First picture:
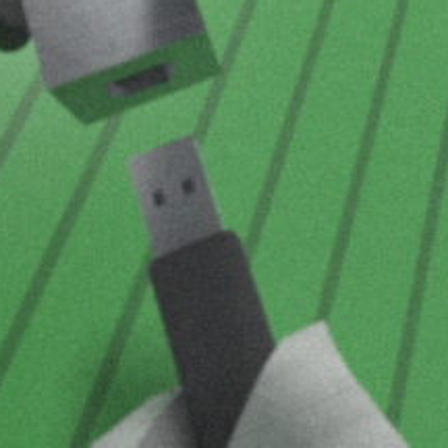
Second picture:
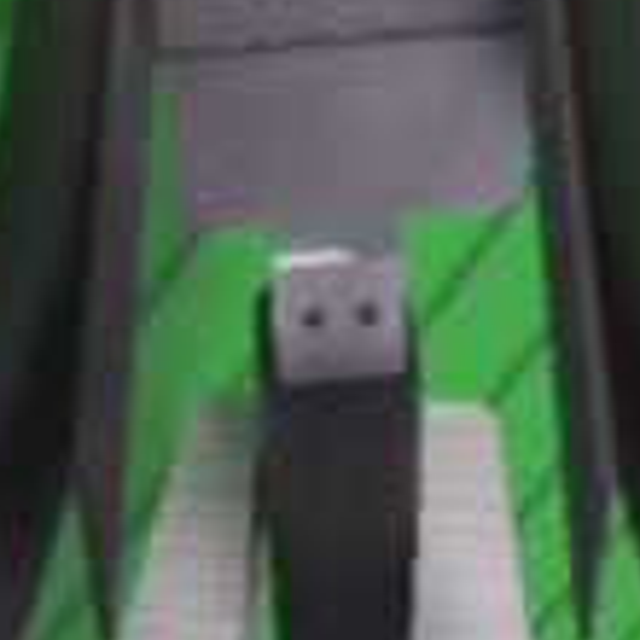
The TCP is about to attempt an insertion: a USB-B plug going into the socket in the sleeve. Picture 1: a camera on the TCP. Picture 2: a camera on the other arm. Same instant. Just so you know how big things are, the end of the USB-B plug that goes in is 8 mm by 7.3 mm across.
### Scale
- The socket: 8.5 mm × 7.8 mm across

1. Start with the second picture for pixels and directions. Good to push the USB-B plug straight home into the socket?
Yes. It's lined up and straight, so slide it straight in.
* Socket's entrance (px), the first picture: [142, 81]
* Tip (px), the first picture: [163, 152]
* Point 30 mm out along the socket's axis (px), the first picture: [218, 324]
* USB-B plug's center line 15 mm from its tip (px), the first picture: [202, 275]
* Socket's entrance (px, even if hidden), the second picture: [332, 101]
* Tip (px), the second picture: [333, 211]
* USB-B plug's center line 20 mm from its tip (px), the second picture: [338, 412]
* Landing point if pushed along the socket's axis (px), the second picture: [331, 102]
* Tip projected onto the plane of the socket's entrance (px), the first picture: [141, 81]
